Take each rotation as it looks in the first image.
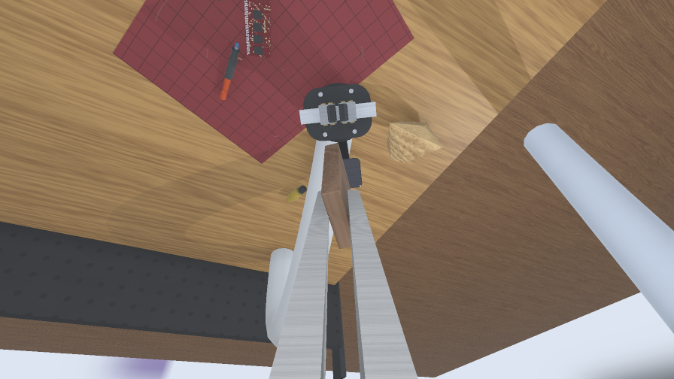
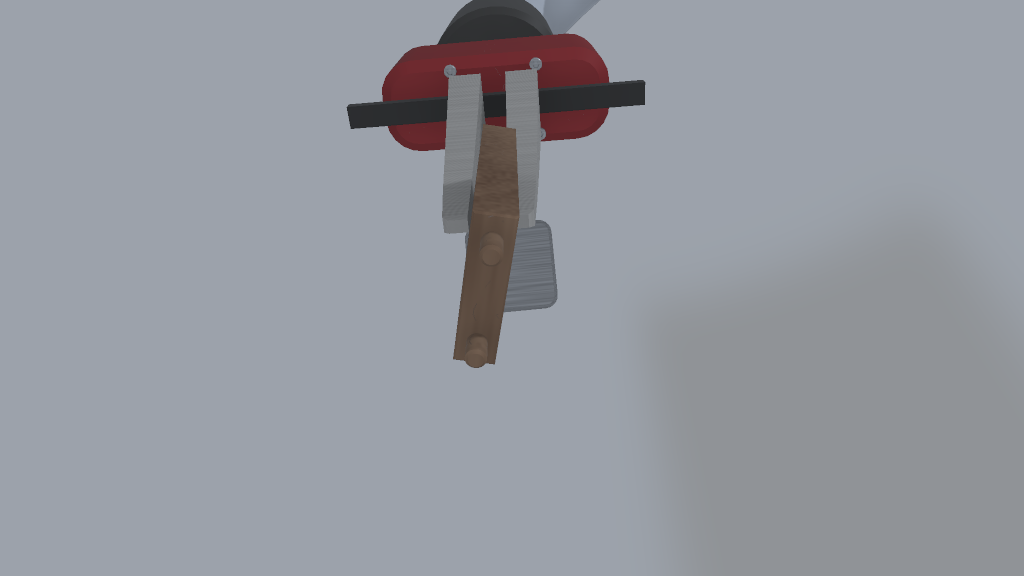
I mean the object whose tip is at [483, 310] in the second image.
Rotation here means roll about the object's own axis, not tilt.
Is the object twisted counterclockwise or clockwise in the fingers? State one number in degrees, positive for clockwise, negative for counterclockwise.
-13
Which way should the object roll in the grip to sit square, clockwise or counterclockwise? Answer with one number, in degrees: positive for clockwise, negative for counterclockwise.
13
